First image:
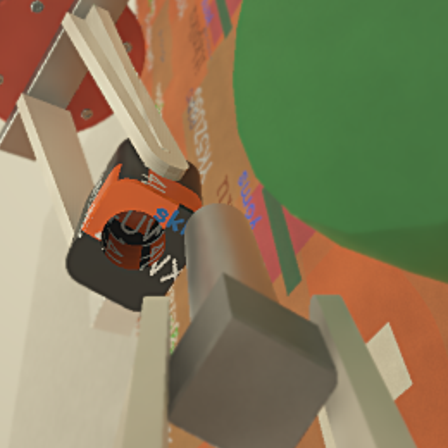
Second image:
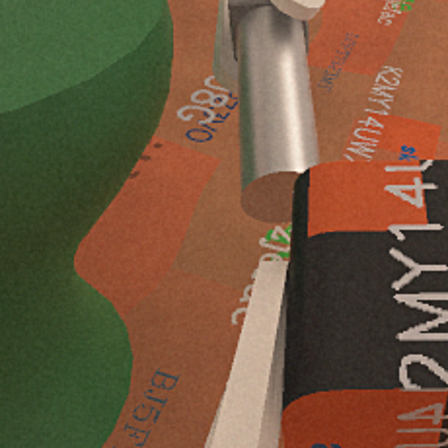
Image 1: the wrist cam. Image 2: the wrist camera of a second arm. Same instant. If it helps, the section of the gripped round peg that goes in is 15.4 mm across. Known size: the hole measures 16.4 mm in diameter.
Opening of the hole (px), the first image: (133, 240)
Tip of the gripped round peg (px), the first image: (218, 235)

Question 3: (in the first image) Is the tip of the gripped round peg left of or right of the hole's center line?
Right

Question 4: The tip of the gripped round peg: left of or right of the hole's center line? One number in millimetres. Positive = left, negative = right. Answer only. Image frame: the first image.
-20.1
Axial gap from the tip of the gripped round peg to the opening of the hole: 13.4 mm

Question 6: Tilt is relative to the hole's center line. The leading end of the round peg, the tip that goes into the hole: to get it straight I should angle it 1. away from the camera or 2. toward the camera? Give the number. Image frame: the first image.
2

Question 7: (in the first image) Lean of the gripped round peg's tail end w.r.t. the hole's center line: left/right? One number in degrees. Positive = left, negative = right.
-1

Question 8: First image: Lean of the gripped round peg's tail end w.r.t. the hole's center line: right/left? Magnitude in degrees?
Right, 1 degree
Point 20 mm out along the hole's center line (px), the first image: (126, 283)
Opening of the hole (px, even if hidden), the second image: (386, 211)
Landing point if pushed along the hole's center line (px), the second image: (278, 262)
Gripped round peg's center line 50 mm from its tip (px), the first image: (244, 357)
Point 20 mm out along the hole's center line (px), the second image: (379, 119)

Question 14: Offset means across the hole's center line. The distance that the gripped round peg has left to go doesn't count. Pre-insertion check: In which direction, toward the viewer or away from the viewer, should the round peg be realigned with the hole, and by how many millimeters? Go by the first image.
Away from the viewer, 8.9 mm

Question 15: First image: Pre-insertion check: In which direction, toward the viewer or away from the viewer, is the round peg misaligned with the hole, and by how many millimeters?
Toward the viewer, 8.9 mm
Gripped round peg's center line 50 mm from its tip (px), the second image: (269, 22)
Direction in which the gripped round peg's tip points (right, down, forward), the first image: [-0.01, -0.13, 0.99]
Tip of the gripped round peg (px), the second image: (282, 198)
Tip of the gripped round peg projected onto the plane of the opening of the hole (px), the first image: (215, 210)

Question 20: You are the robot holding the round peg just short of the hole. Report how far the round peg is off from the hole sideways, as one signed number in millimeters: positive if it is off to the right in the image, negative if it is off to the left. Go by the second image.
-17.4 mm
